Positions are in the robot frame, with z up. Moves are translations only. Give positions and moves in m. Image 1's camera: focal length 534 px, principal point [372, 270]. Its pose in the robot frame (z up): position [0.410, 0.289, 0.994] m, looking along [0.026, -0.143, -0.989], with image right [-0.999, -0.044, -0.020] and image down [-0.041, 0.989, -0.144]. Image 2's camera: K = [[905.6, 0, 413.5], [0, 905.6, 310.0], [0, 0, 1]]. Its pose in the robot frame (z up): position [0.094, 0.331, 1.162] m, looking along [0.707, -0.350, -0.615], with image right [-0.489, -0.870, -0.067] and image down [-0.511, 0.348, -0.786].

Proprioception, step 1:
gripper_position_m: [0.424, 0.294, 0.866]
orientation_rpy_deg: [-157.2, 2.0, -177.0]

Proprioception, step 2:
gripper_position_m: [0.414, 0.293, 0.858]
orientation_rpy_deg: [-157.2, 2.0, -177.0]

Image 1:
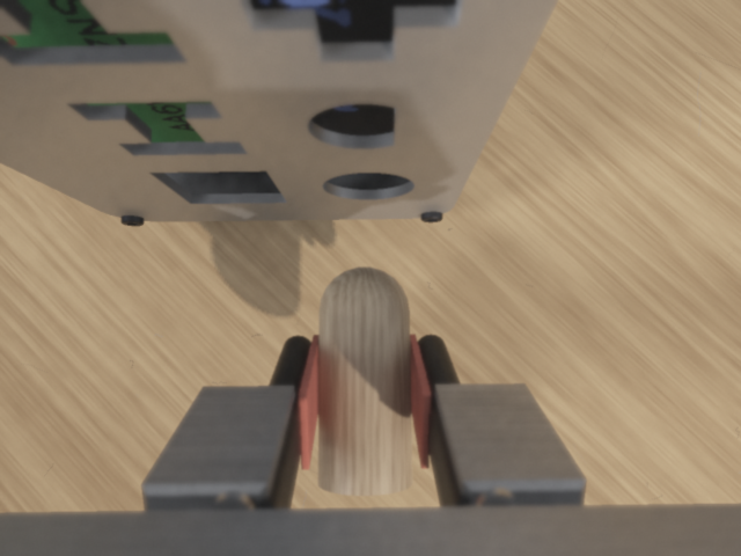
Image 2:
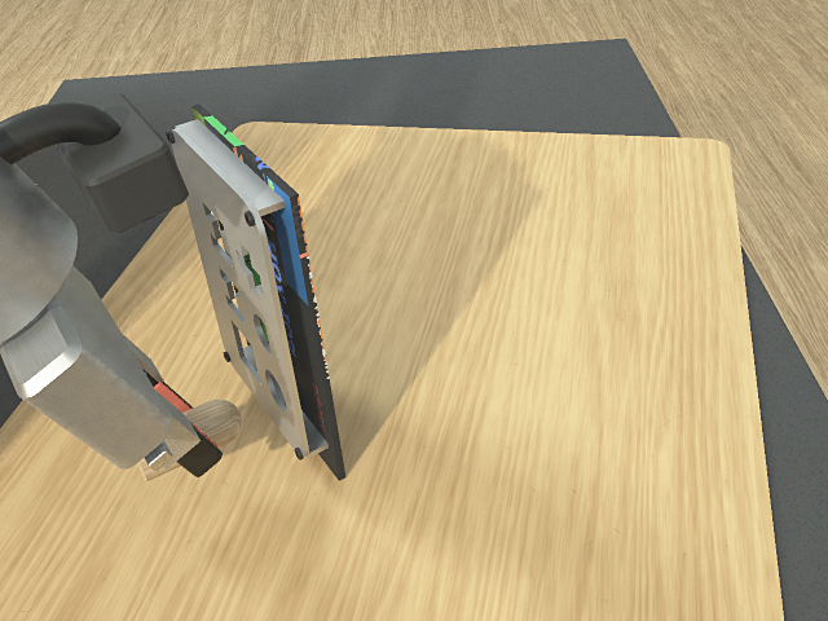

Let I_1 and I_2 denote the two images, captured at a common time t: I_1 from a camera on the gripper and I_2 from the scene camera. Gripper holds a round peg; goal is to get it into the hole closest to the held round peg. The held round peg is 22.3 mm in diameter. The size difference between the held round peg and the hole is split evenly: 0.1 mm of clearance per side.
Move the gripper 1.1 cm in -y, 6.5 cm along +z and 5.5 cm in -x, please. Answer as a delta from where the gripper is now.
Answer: [-0.055, -0.011, 0.065]
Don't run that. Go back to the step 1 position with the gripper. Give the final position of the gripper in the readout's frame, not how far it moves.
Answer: [0.424, 0.294, 0.866]
